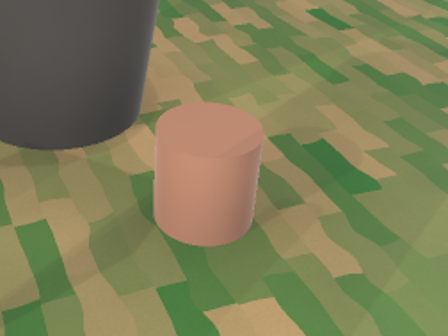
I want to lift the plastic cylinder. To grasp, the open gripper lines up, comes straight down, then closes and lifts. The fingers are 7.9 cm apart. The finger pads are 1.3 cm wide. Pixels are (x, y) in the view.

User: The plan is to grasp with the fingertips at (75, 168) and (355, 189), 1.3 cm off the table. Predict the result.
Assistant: It's held firmly, and lifts cleanly.
